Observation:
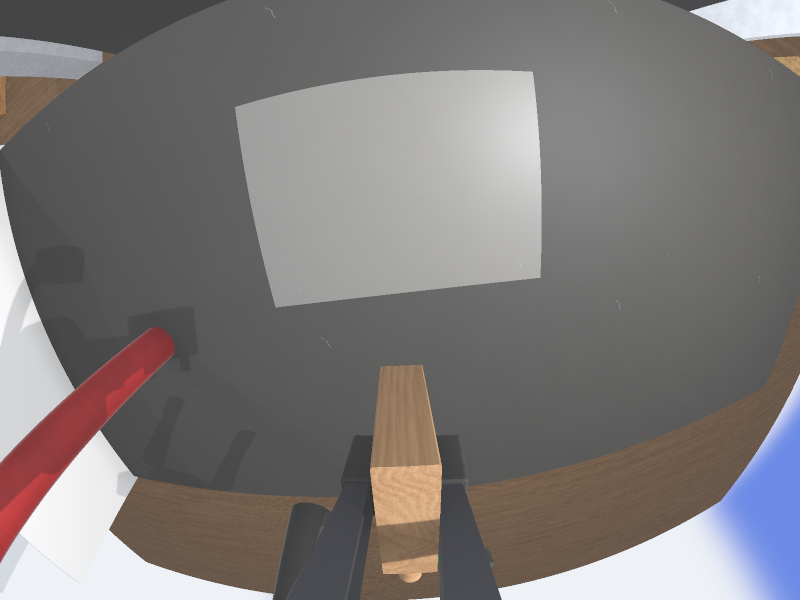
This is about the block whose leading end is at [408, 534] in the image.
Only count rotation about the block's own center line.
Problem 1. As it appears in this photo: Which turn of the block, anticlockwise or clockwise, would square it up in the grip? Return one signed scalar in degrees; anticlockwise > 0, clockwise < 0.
-3.9
